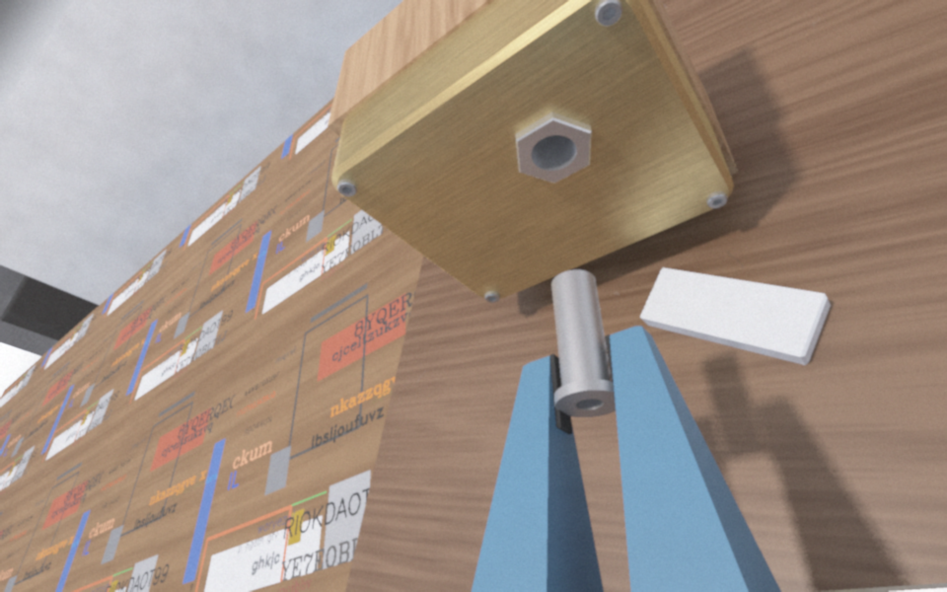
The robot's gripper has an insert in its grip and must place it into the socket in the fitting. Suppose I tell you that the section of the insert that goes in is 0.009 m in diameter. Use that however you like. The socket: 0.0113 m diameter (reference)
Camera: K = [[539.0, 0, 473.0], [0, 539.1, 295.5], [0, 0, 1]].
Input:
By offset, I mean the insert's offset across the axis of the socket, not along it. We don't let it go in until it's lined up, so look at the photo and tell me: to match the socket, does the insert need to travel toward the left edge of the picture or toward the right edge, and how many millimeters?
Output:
Toward the left edge, 0.7 mm
